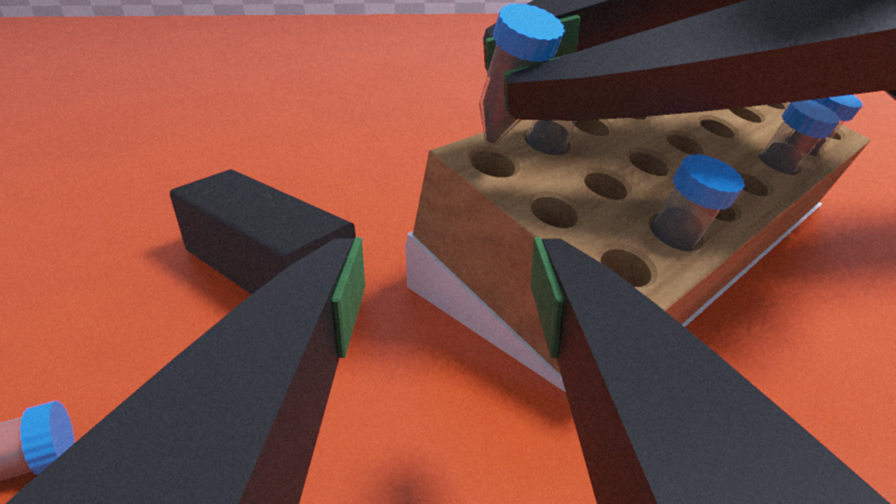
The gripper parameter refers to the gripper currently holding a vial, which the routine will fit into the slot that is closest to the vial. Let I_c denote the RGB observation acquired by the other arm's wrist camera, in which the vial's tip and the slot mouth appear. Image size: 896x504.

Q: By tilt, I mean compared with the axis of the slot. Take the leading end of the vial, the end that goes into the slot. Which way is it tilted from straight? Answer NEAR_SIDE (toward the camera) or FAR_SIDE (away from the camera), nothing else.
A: FAR_SIDE
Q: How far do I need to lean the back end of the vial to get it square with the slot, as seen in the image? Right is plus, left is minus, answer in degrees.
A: -3°
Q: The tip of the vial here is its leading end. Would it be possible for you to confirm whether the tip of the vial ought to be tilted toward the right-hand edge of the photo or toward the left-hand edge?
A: It ought to be tilted toward the right-hand edge.
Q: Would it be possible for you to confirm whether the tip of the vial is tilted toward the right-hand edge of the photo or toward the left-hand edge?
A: It is tilted toward the left-hand edge.
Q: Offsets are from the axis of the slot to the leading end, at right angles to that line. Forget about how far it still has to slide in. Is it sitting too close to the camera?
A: Yes
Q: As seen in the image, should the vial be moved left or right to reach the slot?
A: Right
